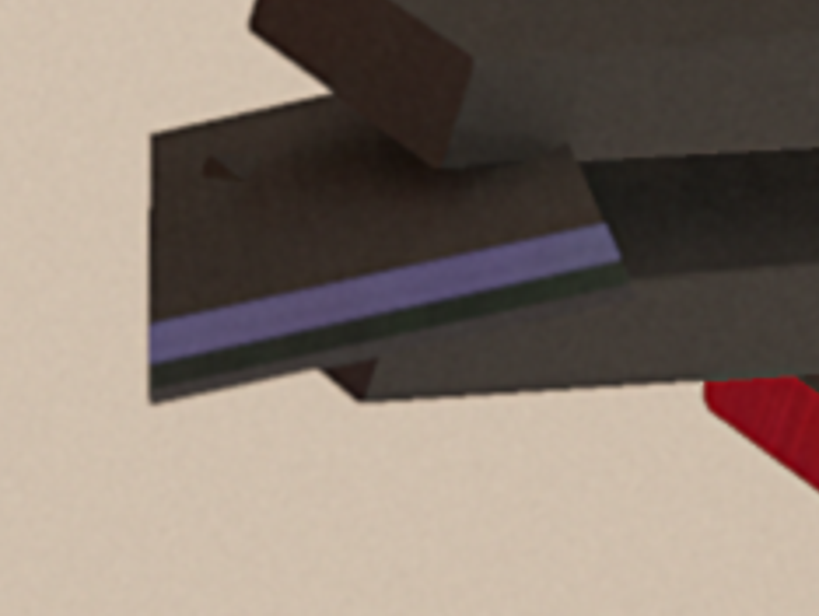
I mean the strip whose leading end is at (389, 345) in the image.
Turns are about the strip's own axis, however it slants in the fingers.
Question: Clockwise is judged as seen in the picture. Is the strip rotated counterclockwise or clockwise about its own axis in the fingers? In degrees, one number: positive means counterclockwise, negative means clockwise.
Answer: +29

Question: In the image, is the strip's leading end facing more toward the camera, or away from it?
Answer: Toward
